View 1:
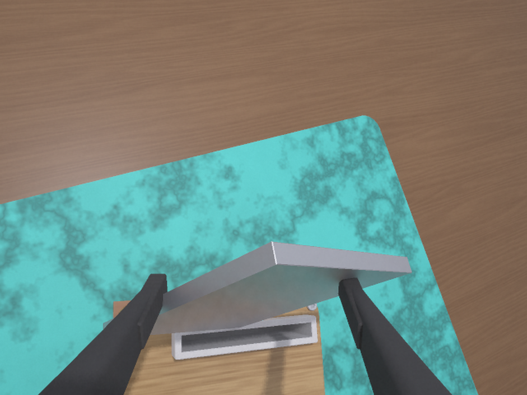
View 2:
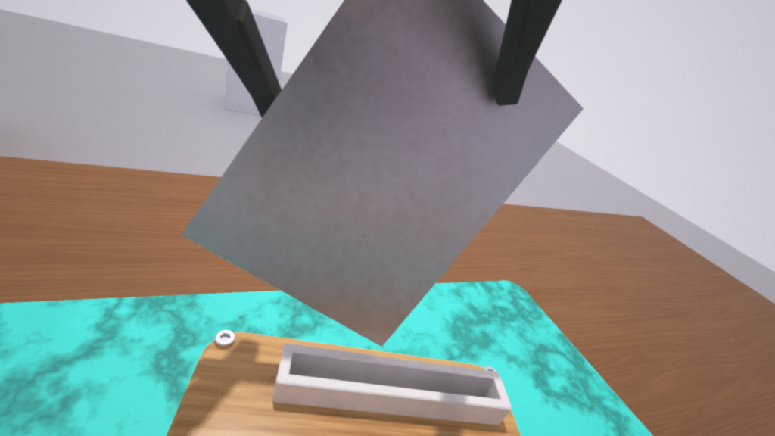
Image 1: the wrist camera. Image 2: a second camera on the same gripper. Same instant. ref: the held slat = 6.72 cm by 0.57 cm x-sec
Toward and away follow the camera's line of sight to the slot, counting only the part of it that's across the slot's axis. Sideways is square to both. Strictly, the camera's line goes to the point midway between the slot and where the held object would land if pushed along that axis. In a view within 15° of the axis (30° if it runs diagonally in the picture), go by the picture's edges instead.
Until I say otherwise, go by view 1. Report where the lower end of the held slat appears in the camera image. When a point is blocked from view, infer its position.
(179, 325)

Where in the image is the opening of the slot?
(250, 336)

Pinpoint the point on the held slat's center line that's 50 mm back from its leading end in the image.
(256, 296)

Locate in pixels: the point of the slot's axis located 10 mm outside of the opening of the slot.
(257, 338)

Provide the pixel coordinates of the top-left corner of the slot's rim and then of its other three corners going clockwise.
(181, 335), (311, 322), (312, 336), (181, 352)

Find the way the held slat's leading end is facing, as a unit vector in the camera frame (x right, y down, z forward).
[-0.67, 0.40, 0.62]

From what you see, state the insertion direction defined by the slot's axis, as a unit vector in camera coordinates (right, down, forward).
[-0.36, 0.19, 0.91]

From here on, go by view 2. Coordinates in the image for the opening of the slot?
(400, 376)

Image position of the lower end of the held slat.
(292, 292)

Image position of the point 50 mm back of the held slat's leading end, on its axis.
(396, 157)

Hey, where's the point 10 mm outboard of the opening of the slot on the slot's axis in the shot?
(410, 356)

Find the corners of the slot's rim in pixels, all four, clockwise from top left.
(293, 351), (494, 378), (501, 398), (289, 373)

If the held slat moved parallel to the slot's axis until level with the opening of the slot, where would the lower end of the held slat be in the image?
(283, 333)

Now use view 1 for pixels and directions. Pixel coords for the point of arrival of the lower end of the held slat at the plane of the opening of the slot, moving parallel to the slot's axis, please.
(172, 322)

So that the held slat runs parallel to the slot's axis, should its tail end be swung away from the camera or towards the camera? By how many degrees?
Towards, 16°

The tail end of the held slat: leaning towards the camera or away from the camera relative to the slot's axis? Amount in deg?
Away, 16°

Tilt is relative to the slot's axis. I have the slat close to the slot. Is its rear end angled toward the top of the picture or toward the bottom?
Top

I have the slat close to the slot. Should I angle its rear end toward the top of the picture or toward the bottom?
Bottom

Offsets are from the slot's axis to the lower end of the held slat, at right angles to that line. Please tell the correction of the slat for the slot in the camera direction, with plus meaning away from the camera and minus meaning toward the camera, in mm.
+39.1 mm

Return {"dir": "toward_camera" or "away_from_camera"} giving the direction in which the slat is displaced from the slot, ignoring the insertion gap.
{"dir": "toward_camera"}

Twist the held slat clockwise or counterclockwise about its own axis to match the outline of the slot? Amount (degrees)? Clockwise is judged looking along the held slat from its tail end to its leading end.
Counterclockwise, 1°
